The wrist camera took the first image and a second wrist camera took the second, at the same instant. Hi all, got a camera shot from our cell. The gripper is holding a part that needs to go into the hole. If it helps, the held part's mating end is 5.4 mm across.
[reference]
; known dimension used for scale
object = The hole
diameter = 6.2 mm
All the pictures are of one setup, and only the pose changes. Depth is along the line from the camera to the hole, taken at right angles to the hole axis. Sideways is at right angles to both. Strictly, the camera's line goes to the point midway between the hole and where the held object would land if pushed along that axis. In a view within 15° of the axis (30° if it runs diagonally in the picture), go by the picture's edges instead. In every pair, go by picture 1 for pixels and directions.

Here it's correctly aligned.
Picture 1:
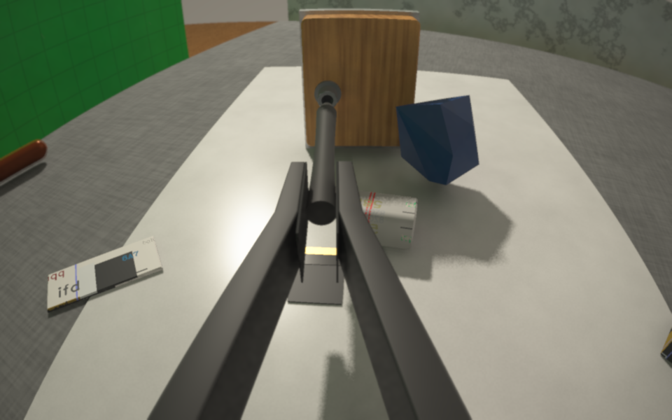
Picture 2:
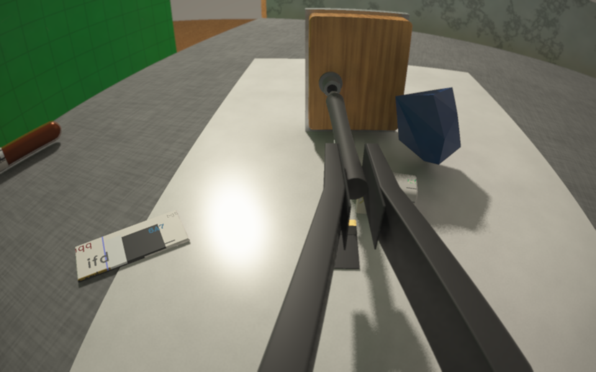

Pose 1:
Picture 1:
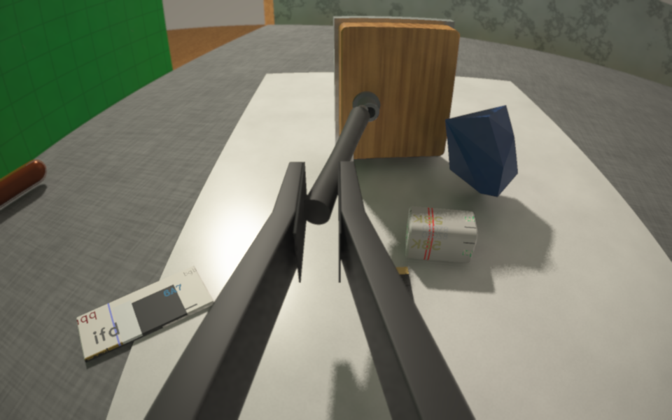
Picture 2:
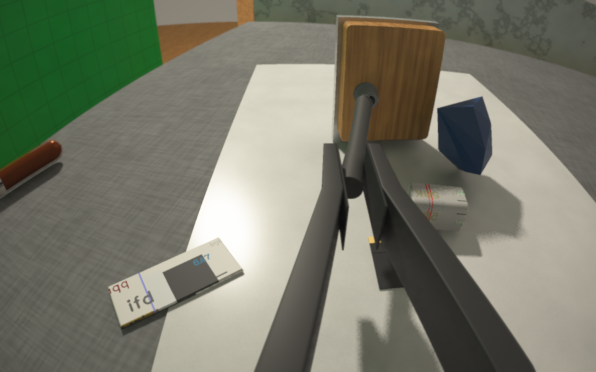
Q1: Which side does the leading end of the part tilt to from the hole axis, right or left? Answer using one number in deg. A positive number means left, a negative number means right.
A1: -16
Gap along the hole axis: 0.12 cm

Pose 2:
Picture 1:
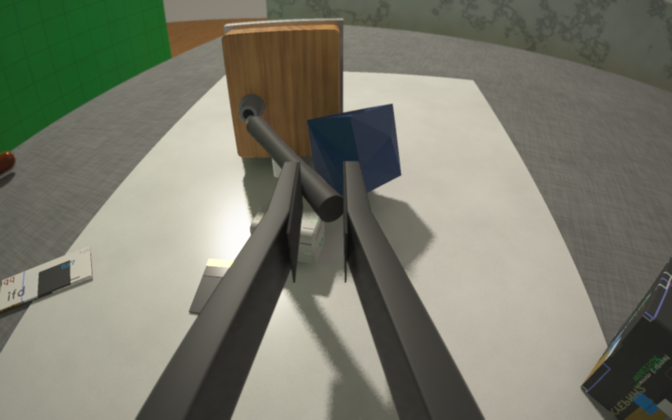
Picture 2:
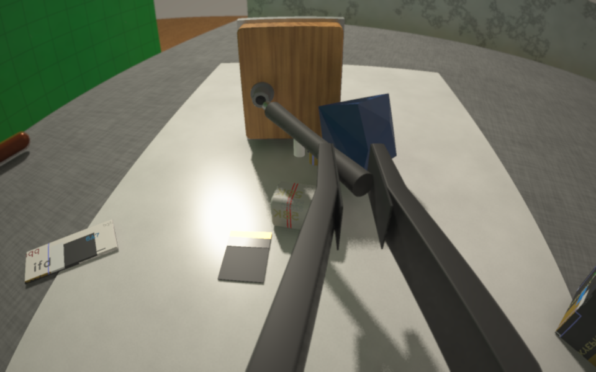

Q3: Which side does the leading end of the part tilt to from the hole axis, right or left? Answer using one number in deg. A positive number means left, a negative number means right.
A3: 23
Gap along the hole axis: 1.49 cm

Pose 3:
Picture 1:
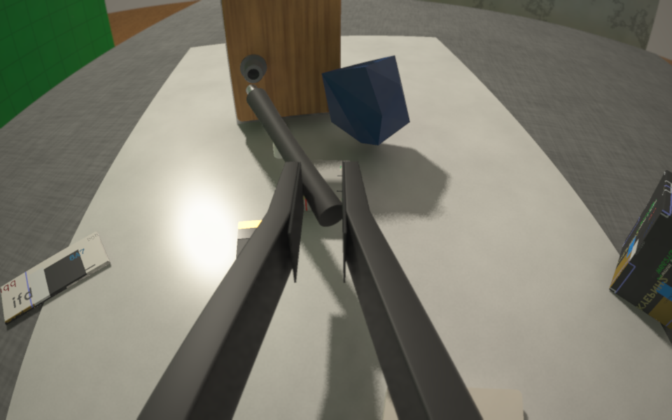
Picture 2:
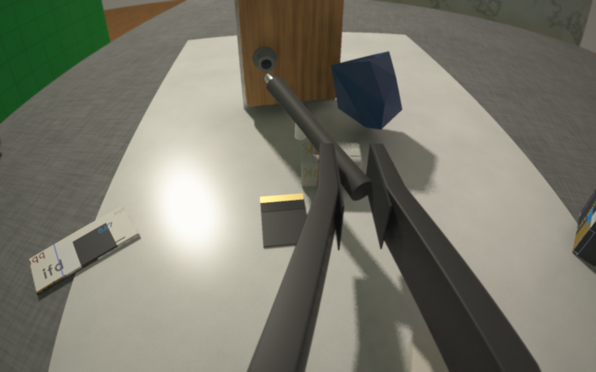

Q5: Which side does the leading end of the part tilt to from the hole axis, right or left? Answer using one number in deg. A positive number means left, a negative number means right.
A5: 17
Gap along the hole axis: 2.07 cm
